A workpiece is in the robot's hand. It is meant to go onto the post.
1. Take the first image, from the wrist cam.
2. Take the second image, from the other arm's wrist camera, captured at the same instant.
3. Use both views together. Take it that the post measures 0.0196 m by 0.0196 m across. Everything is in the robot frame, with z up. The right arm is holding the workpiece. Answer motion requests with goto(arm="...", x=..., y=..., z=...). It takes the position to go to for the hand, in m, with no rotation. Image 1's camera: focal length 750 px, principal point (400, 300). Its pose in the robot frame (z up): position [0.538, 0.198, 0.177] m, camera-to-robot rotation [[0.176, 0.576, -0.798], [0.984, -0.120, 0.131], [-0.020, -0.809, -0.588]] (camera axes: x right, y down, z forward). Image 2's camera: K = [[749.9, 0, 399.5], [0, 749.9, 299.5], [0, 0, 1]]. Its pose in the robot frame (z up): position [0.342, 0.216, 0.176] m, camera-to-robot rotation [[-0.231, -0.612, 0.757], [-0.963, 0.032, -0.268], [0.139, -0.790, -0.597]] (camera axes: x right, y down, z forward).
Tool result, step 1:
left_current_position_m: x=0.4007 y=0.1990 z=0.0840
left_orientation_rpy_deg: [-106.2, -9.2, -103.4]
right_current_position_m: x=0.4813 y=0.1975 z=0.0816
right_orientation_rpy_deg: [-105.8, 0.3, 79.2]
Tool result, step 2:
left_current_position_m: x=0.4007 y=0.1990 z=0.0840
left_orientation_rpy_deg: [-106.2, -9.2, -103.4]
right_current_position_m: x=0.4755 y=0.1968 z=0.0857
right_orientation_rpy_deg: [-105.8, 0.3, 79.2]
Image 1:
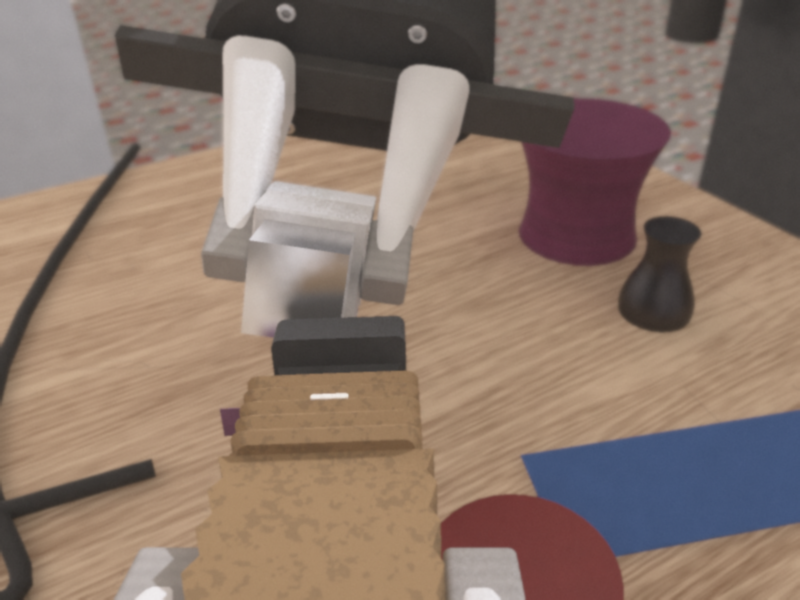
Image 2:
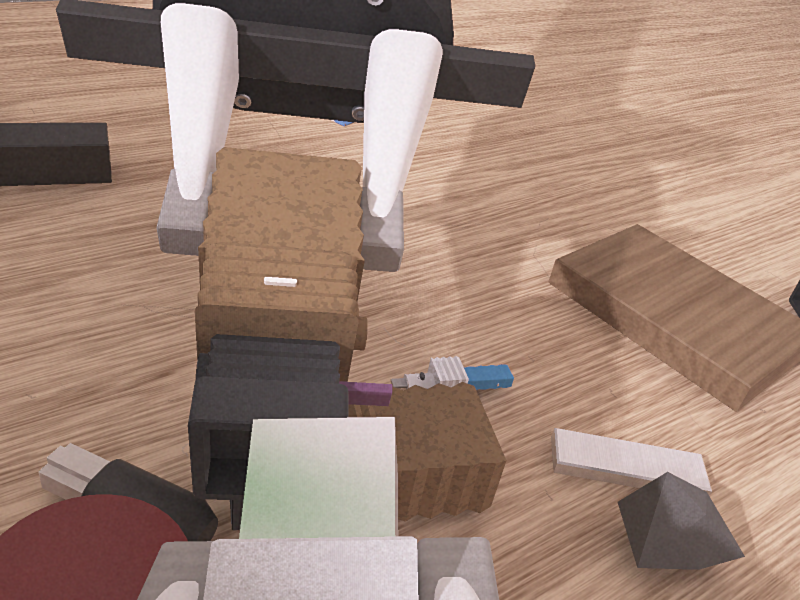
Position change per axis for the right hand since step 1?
x=-0.0058 y=-0.0007 z=0.0041

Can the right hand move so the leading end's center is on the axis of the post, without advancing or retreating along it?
goto(arm="right", x=0.4695, y=0.1882, z=0.1003)
